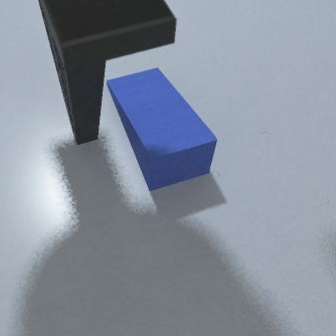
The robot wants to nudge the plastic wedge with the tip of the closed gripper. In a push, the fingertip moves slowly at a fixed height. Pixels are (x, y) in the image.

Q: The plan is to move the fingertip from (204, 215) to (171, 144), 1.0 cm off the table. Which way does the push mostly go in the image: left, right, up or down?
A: up

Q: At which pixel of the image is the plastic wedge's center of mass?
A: (160, 127)

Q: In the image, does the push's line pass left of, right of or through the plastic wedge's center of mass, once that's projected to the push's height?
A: Through it

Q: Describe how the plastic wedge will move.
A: It slides along with almost no turn.
